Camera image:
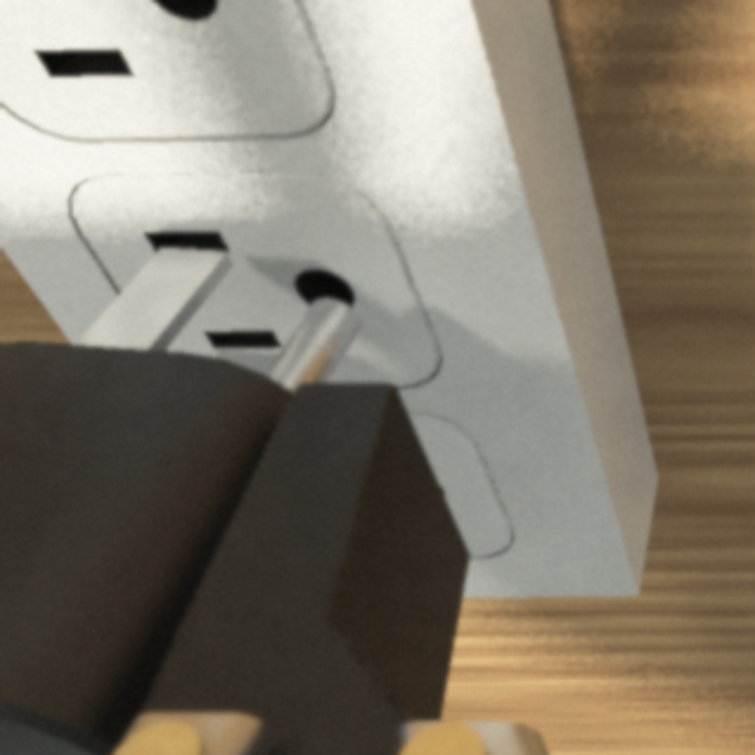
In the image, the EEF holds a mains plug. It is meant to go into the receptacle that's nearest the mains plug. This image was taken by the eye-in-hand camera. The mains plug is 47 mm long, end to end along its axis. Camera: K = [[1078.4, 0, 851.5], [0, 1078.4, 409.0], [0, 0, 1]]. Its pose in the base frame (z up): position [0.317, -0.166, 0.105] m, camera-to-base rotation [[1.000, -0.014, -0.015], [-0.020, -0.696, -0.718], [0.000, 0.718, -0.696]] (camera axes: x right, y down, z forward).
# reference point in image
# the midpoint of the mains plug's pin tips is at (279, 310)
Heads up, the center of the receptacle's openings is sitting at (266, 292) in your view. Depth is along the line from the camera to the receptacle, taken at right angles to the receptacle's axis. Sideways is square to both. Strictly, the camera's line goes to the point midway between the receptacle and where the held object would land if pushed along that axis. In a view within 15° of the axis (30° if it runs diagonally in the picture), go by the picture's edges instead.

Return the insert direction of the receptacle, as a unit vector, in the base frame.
[0.00, 0.00, -1.00]
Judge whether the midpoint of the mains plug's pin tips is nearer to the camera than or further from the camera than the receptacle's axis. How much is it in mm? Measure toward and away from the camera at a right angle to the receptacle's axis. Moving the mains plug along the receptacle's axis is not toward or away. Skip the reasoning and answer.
4.0 mm nearer
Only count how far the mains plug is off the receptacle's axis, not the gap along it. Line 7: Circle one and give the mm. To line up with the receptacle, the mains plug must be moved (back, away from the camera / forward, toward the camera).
Back, away from the camera, 4.0 mm
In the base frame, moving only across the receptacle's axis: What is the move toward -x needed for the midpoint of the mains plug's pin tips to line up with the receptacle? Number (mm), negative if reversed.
4.0
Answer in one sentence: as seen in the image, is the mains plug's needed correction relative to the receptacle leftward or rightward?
Its needed correction is leftward.
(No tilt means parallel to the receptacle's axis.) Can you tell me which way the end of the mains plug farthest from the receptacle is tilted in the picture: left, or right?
Left
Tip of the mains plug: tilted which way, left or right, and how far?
4° to the right
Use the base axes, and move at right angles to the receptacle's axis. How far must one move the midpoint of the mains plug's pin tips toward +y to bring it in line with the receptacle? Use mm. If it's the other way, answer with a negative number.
-1.9
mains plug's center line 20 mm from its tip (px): (166, 467)
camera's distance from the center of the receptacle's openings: 12.4 cm
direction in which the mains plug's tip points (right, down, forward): [0.10, -0.71, 0.69]
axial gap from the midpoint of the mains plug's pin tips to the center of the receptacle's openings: 5.1 mm
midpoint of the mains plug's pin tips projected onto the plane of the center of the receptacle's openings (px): (298, 276)
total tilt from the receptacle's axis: 6°
